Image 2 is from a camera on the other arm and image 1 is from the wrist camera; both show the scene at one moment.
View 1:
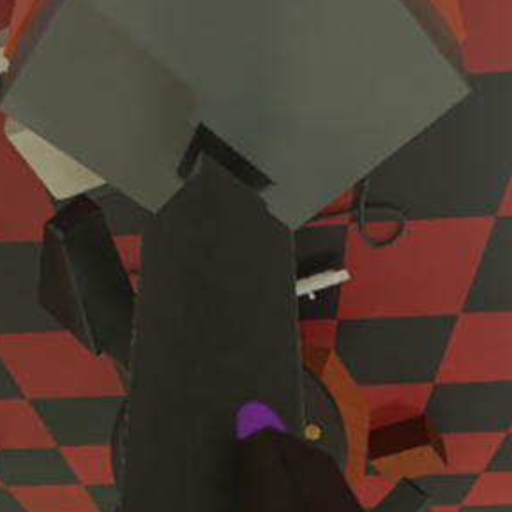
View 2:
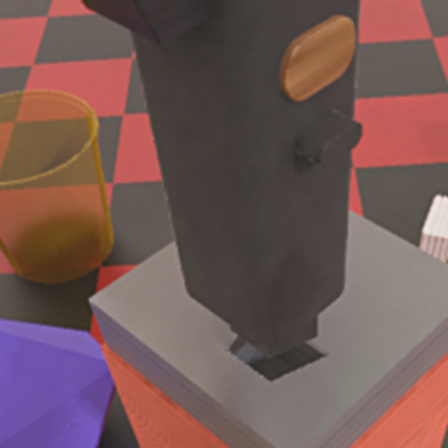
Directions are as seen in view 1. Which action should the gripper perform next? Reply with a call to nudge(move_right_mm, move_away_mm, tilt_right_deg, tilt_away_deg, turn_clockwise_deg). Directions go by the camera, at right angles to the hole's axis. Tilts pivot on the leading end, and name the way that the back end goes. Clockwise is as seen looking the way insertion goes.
nudge(0.0, 0.0, 0, 0, 0)
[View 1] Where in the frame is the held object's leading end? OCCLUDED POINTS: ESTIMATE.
x=218, y=191
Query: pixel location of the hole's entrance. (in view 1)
x=218, y=175
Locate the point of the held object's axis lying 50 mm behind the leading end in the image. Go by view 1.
x=215, y=405
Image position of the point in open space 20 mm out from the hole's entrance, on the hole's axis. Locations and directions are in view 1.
x=217, y=249
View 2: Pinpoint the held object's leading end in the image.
x=268, y=330
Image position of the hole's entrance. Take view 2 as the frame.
x=269, y=346
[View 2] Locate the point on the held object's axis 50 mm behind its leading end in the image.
x=248, y=82
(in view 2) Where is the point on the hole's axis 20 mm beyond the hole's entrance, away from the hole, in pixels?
x=263, y=273
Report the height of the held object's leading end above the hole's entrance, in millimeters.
4.8 mm
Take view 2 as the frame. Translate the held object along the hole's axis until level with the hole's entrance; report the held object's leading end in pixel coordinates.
x=269, y=346
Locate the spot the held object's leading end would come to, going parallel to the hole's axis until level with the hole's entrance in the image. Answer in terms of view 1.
x=218, y=175
